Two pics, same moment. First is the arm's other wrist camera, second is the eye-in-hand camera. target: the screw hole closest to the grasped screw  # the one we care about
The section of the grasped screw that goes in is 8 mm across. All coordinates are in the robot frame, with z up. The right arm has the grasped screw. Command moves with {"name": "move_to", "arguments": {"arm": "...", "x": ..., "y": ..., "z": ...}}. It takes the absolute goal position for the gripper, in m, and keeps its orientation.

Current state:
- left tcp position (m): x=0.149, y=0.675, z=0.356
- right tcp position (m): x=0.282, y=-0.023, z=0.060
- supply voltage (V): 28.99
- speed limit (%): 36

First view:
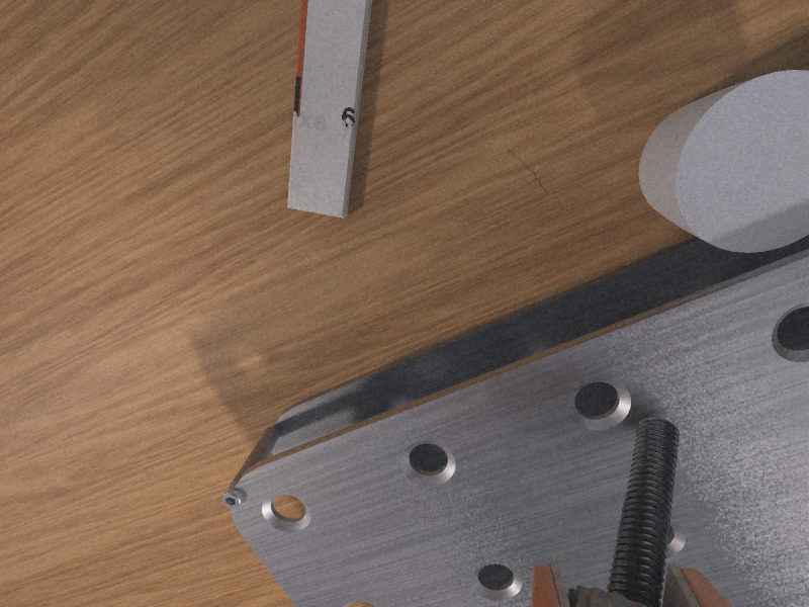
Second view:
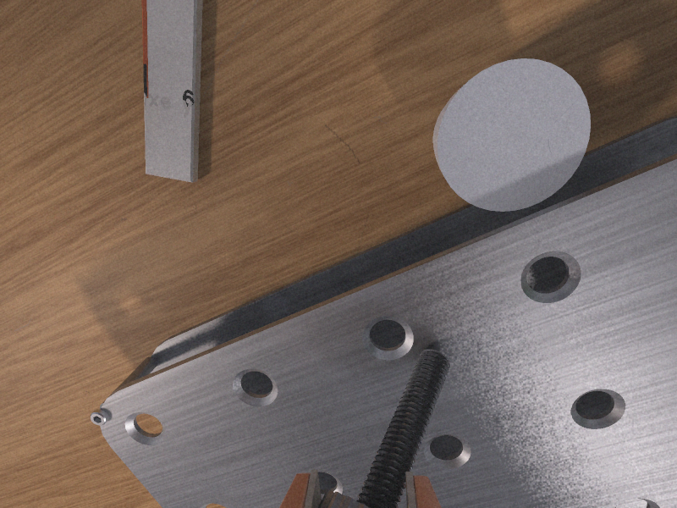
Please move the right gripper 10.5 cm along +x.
{"name": "move_to", "arguments": {"arm": "right", "x": 0.387, "y": -0.023, "z": 0.060}}
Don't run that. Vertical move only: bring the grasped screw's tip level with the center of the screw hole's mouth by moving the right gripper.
{"name": "move_to", "arguments": {"arm": "right", "x": 0.282, "y": -0.023, "z": 0.058}}
